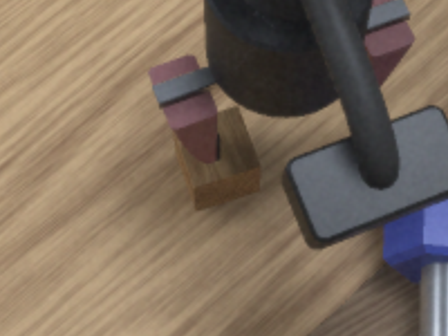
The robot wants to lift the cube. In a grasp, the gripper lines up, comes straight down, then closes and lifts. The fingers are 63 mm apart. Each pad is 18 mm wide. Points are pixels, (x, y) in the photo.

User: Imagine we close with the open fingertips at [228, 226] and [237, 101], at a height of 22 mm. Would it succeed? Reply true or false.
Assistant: true
